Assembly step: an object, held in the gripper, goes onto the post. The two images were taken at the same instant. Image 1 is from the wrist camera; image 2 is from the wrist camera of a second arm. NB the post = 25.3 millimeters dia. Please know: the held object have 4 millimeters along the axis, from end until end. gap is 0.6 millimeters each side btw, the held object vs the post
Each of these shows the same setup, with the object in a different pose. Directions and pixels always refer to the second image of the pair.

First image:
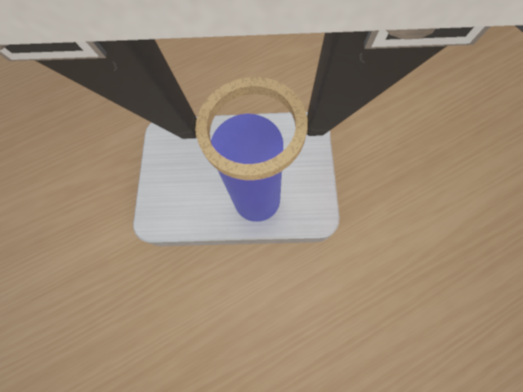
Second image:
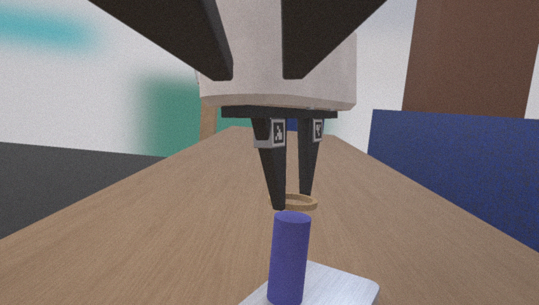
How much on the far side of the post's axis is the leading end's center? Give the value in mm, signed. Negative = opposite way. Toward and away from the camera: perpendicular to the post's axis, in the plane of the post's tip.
-2.4

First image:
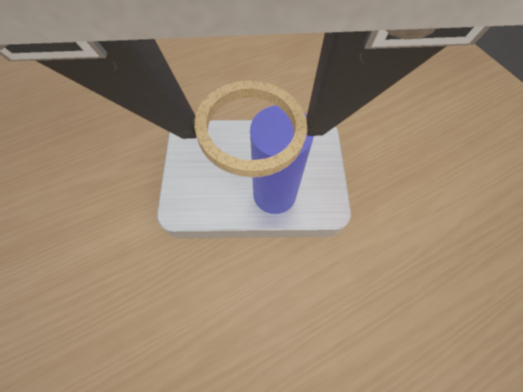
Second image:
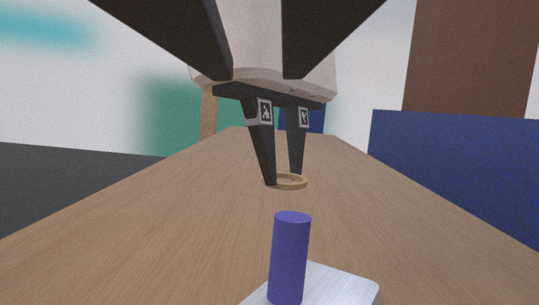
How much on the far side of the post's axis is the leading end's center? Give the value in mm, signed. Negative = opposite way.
16.4

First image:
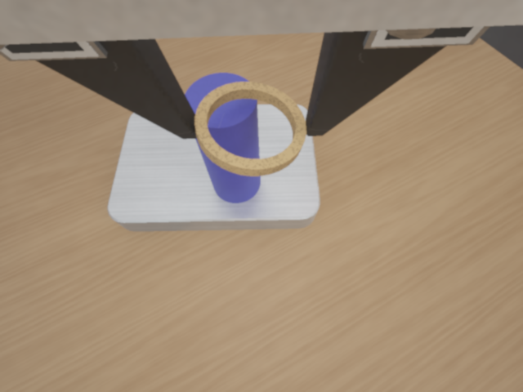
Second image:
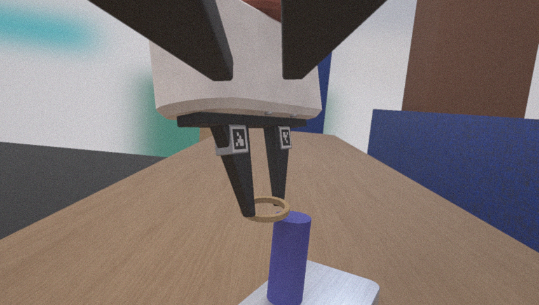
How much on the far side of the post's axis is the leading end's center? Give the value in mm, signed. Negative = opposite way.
-2.6

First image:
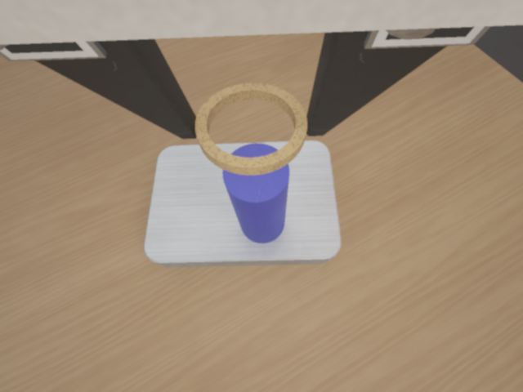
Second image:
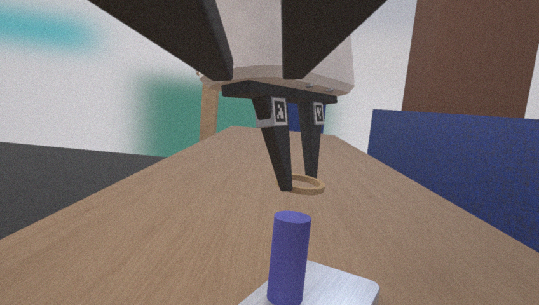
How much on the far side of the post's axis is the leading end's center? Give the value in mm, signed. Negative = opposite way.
-1.1

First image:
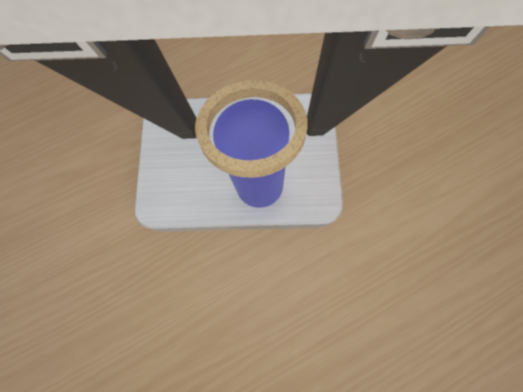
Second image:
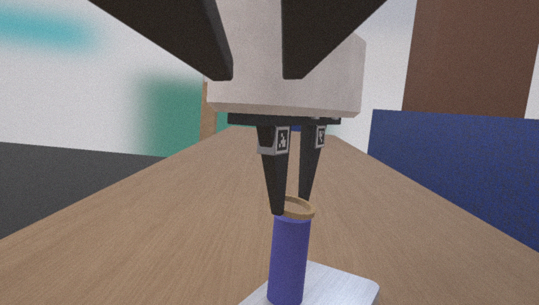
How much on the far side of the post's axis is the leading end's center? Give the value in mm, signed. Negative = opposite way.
0.2

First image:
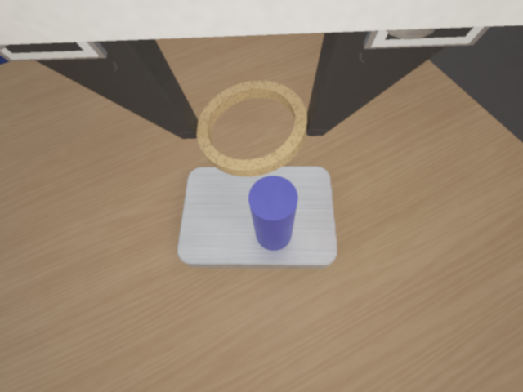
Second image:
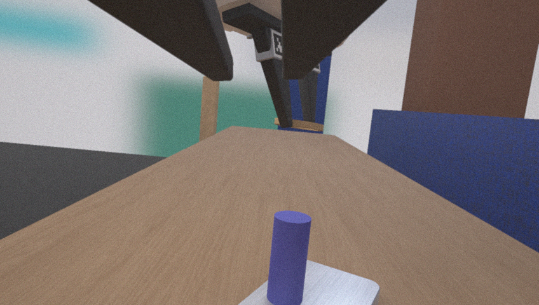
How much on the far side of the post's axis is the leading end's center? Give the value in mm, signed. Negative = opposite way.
7.4
